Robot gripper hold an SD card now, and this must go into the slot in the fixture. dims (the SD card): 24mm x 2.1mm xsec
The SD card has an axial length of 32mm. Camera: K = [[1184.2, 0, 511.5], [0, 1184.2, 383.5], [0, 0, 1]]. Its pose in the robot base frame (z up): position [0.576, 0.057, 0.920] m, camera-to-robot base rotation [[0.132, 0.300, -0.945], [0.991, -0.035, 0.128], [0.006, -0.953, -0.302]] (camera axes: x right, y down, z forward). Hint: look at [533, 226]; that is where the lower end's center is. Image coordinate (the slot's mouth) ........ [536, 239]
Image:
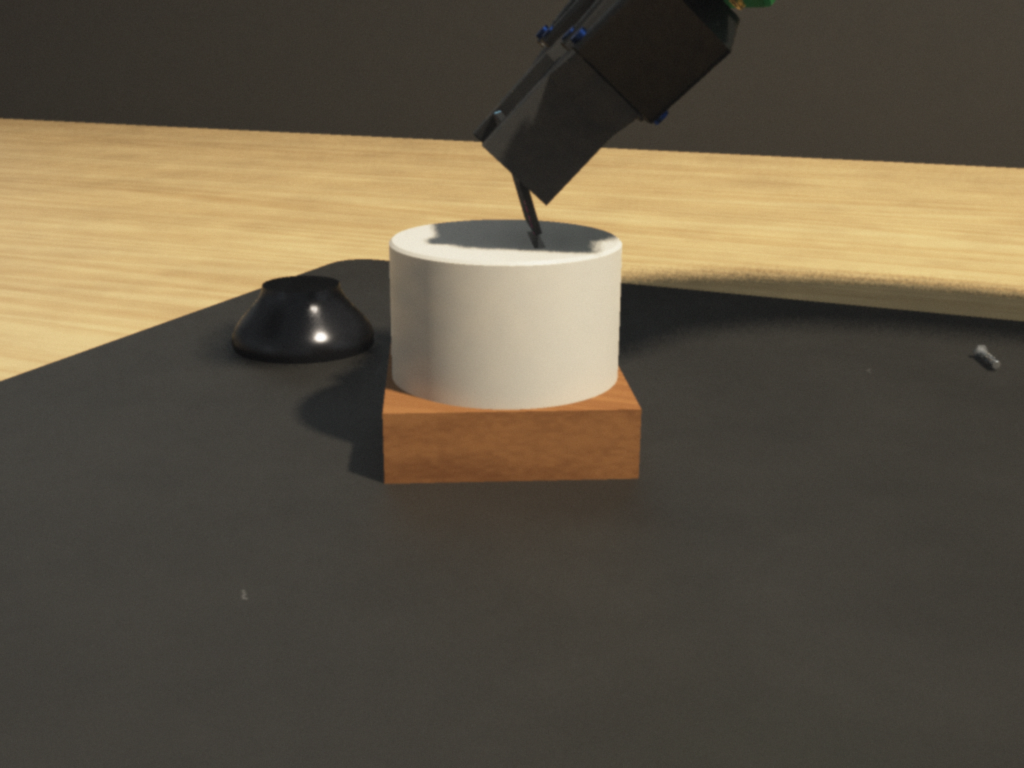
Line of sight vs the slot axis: 79°
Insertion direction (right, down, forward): [-0.01, 0.95, 0.30]
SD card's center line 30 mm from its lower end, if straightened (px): [534, 118]
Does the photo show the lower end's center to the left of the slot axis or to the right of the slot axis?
Left
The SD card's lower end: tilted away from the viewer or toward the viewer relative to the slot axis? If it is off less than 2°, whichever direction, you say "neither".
Away
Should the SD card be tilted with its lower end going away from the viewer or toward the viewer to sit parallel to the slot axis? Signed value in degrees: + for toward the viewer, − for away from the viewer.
+4
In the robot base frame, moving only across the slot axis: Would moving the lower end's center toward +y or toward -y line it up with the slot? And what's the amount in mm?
+y, 1 mm
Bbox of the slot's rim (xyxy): [526, 231, 546, 248]
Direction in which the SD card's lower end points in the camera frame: [0.28, 0.90, 0.34]
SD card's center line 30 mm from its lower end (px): [503, 123]
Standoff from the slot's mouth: 4 mm
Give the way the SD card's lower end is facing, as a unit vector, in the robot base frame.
[-0.01, 0.29, -0.96]
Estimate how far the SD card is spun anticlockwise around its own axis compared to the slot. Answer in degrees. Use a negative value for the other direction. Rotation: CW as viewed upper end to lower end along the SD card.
+2
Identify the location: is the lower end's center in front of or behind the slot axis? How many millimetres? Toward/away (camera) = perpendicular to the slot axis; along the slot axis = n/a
Behind, 1 mm
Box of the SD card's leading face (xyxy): [524, 217, 542, 236]
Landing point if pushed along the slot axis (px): [533, 238]
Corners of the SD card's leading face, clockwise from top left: [524, 219], [531, 217], [542, 233], [534, 236]
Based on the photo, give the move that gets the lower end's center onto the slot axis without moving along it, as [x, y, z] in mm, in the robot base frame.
[1.4, 0.7, 0.0]
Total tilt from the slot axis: 17°
